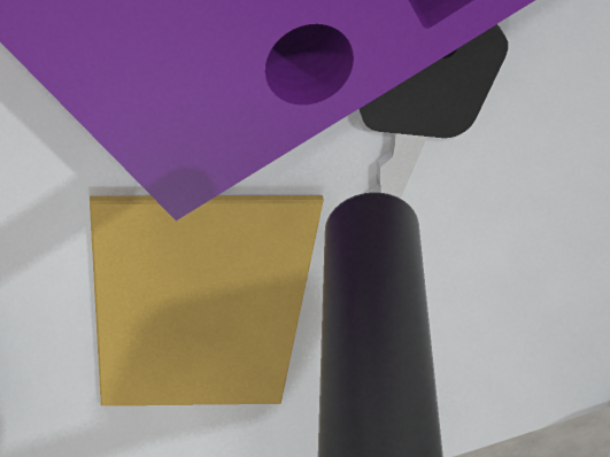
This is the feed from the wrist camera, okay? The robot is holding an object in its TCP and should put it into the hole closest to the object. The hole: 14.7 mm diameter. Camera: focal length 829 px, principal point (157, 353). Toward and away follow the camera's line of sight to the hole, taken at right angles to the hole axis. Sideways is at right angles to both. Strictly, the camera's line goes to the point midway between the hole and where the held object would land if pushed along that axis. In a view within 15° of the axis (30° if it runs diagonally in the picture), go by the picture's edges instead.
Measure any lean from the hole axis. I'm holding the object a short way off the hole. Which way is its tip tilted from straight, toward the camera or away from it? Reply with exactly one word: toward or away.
away
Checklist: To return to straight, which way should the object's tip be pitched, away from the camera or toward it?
The tip should be pitched 7° toward the camera.
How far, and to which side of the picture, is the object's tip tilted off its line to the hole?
9° to the right
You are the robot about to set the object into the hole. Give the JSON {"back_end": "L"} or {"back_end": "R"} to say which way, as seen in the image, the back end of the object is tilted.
{"back_end": "L"}
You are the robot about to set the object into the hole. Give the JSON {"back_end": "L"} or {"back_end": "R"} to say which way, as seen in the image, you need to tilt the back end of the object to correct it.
{"back_end": "R"}
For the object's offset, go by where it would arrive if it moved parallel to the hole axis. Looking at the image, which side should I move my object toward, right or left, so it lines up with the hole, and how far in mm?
Left, 2 mm
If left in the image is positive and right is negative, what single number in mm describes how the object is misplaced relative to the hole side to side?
-2 mm
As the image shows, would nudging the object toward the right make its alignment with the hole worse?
Yes
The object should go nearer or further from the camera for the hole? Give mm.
Nearer, 3 mm.
